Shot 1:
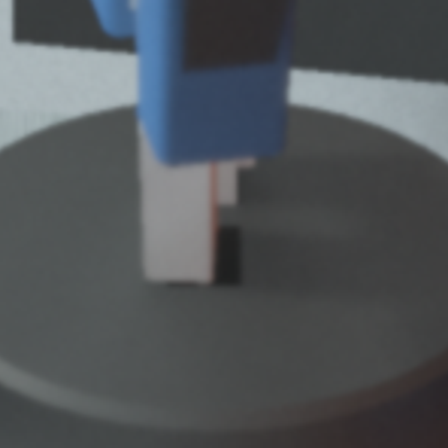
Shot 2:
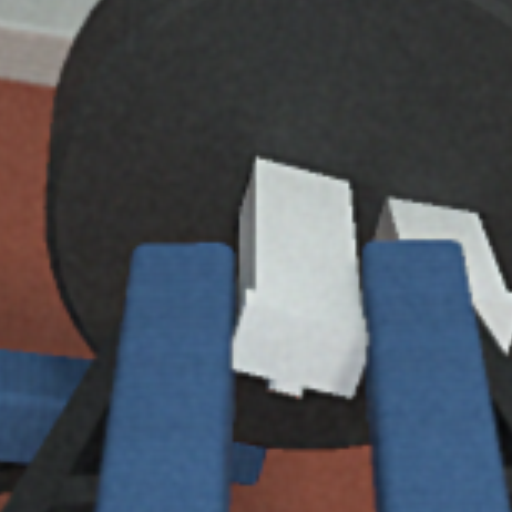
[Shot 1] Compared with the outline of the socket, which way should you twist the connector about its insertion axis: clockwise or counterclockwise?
Twist it counterclockwise.
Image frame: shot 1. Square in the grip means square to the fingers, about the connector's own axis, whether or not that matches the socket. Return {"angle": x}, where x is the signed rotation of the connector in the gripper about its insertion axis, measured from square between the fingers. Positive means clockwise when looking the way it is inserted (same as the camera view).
{"angle": 17}
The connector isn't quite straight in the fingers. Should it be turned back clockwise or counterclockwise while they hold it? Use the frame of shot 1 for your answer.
It should be turned back counterclockwise, 17 degrees.
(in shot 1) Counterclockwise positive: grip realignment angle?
+17°
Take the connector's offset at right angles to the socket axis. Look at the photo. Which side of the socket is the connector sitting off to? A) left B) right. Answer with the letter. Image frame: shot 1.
A
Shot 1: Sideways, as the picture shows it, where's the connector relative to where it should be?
Too far left
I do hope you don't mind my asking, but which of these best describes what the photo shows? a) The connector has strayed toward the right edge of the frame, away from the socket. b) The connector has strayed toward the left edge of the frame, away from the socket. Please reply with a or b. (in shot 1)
b
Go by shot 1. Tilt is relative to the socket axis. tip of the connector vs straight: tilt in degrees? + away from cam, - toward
+4°
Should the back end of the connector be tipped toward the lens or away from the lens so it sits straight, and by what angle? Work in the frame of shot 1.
Away from the lens, 4°
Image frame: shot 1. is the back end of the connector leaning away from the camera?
no
